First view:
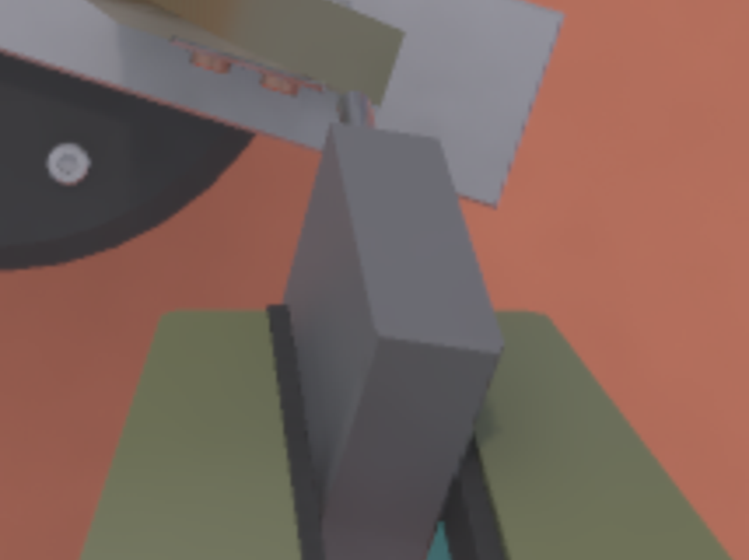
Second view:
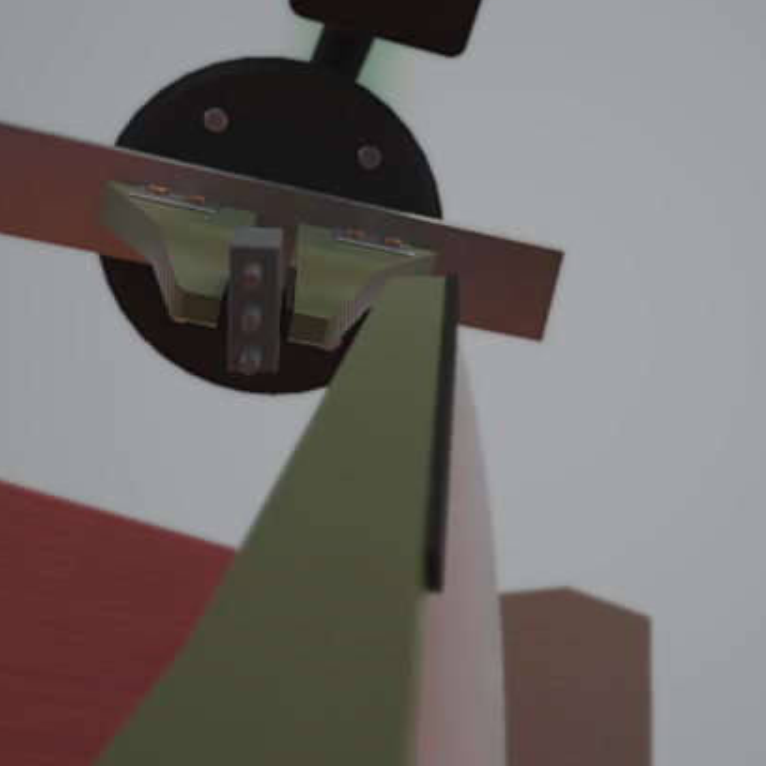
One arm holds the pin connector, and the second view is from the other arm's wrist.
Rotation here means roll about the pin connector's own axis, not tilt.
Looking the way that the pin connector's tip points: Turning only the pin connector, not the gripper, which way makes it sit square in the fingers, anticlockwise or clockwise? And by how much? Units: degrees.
Anticlockwise, 9.7°
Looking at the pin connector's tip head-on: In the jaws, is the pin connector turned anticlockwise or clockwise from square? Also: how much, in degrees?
Anticlockwise, 9.7°
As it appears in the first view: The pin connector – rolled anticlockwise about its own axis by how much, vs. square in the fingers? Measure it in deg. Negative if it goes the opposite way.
-9.7
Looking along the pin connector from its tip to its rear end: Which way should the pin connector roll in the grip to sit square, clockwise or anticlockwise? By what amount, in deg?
Clockwise, 9.7°
